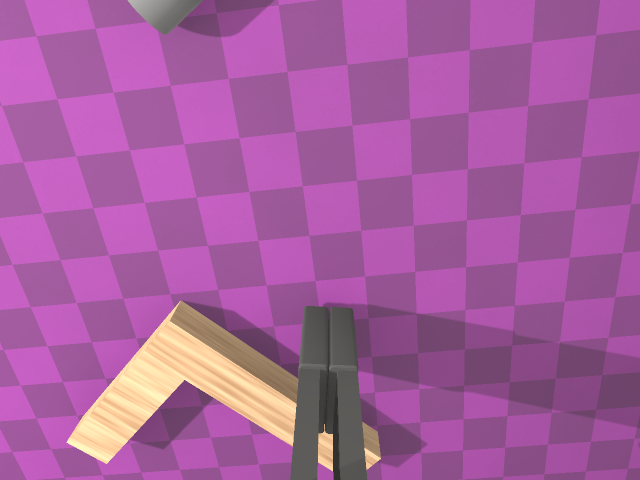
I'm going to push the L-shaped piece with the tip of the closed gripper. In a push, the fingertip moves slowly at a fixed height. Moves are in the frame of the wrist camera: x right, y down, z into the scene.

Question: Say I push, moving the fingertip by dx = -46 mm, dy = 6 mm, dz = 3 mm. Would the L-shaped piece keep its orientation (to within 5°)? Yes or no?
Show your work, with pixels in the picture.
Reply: The push goes from (326, 337) to (202, 352).
In the picture, it goes mostly left.
The center of mass is at (218, 397). Projected to the push's height, it's at (220, 392).
The push's line passes above the center of mass.
Pushing left, above the center of mass, turns it counterclockwise.
Answer: No

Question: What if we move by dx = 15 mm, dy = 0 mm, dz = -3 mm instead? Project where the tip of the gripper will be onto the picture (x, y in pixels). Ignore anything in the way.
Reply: (367, 339)
